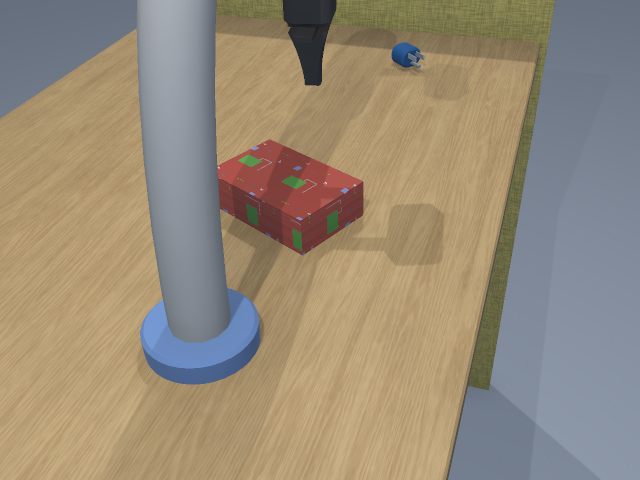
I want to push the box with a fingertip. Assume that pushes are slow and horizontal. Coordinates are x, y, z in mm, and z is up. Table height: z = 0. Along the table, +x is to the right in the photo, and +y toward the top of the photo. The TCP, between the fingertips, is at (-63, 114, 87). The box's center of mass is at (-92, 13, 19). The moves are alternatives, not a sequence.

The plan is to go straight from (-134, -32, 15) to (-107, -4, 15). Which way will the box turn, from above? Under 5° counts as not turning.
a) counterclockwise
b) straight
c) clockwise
b

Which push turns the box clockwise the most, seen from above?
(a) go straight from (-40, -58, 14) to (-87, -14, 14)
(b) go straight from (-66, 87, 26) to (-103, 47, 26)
(a)

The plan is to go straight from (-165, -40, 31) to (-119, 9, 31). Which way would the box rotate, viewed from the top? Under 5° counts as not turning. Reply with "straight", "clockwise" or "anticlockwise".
clockwise

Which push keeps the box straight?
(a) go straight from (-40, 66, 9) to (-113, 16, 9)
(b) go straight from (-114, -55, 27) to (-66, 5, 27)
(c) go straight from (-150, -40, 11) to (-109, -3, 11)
(c)

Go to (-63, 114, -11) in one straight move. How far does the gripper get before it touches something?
About 88 mm

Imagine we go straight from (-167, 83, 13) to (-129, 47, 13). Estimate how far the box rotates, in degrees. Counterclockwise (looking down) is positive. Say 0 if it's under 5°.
0

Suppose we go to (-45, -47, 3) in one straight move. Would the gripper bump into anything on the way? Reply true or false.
true

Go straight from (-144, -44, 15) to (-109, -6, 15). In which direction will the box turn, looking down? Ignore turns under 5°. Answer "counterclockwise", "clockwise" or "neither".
neither

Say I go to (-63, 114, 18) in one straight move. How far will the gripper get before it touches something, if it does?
All the way
